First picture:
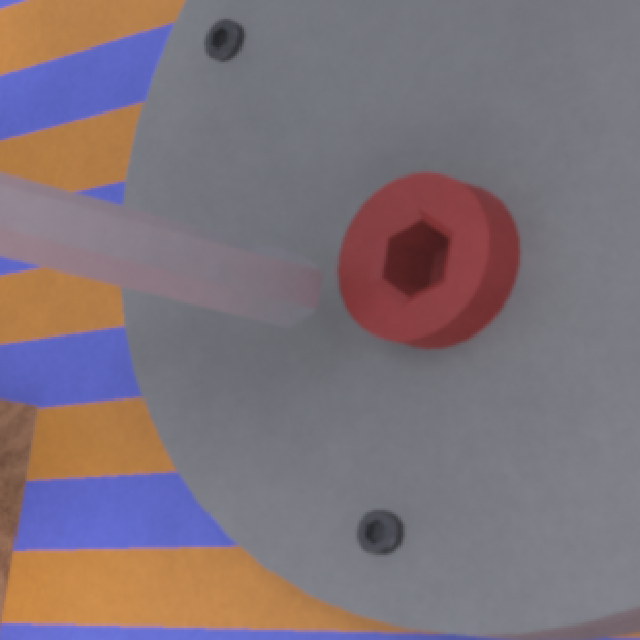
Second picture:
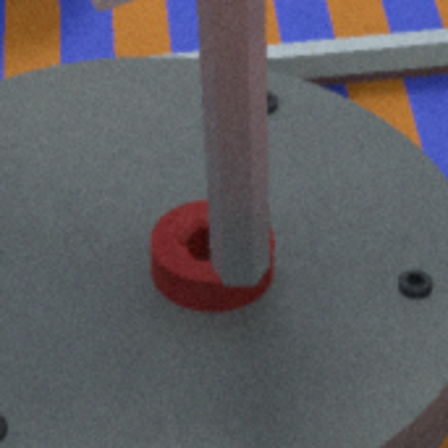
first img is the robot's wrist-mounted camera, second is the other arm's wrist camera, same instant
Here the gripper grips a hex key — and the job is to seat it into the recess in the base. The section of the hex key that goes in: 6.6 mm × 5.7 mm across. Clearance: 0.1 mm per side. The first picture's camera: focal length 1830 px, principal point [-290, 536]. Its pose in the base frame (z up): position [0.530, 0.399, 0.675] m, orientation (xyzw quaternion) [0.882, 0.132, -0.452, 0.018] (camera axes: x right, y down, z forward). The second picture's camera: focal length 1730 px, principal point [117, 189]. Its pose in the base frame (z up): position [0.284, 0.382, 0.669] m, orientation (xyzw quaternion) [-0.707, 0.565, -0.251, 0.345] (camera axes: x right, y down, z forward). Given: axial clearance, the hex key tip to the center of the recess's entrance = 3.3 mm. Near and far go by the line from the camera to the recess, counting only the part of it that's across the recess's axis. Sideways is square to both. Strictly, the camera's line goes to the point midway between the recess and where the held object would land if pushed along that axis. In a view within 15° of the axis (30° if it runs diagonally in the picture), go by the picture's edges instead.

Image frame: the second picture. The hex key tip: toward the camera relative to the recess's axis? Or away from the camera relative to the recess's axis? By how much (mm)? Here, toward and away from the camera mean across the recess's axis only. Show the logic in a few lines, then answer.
The second picture: leading end at [240, 267], recess at [212, 239]
The first picture: leading end at [299, 292], recess at [410, 256]
Let g be the gap along the axis, d the offset away from the second picture's camera, and s the offset to the right in the second picture
s ≈ 3.3 mm
In the second picture it looks -3.2 mm out along the axis: 0.75 g + 0.66 d - 0.01 s = -3.2
In the first picture it looks 7.6 mm out along the axis: 0.58 g - 0.78 d - 0.25 s = 7.6
Solving: g = 3.2 mm, d = -8.4 mm
Answer: 8.4 mm toward
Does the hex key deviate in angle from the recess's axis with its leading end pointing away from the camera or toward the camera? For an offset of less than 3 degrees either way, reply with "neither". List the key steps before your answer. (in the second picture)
If it were straight, the hex key would be seen about 48° from end-on
It's seen about 39° from end-on
Its back end leans 48 - 39 = 9° toward the camera, so its leading end points away from the camera
Answer: Away
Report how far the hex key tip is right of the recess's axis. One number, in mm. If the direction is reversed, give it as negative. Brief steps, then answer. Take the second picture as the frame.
Leading end at [240, 267], recess at [212, 239]
Gap along the axis ≈ 3.3 mm
Pushed straight in, it lands at [240, 289]
Its miss has a component of 28.4 px right
Scale that way ≈ 8.7 px/mm
Offset = 28.4 / 8.7 = 3.3 mm
Answer: 3.3
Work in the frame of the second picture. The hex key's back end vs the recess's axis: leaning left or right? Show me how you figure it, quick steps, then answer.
Leading end at [240, 267]
30 mm back along its center line: [233, 76]
If it were straight, that would be at [243, 46]
The difference has a component of 10.0 px left
At about 10.03 px/mm, that's 10.0 / 10.03 = 1.0 mm
Its back end leans asin(1.0 / 30) = 2° that way, so its leading end points right
Answer: Left
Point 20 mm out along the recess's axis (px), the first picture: [265, 212]
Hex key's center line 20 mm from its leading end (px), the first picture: [124, 246]
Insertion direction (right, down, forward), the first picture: [0.80, 0.09, 0.59]
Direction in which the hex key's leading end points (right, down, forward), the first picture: [0.88, 0.13, 0.46]
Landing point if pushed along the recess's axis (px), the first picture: [321, 298]
